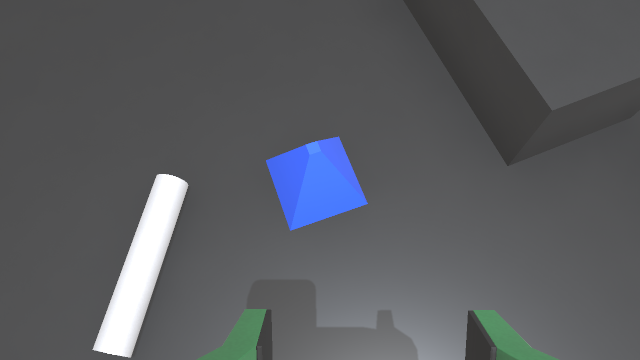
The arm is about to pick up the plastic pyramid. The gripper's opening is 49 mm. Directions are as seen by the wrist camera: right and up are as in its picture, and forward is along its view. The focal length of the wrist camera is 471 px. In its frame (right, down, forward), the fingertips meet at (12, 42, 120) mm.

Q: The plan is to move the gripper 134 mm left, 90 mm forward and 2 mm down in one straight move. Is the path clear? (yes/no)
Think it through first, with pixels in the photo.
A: Path of the gripper's tip: (368, 345) to (48, 278)
Height above the table: 126 mm to 45 mm
Nothing is in the way.
Answer: yes

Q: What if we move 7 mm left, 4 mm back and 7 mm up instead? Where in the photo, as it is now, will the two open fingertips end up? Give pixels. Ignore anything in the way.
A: (241, 321) and (441, 322)

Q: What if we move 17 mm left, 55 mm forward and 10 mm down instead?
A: (242, 319) and (374, 320)
